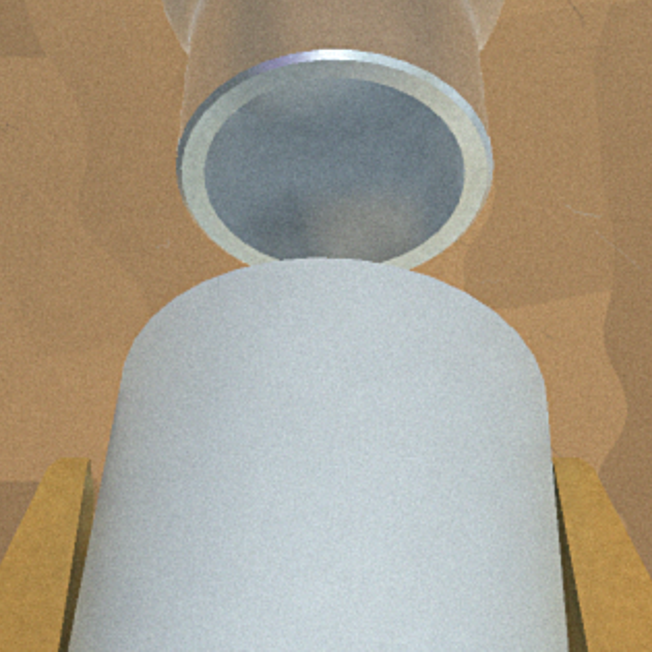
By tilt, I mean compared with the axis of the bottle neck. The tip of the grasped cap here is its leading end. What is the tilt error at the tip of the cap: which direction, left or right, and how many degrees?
Right, 3°
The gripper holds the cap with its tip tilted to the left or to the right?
The tip is tilted to the right.
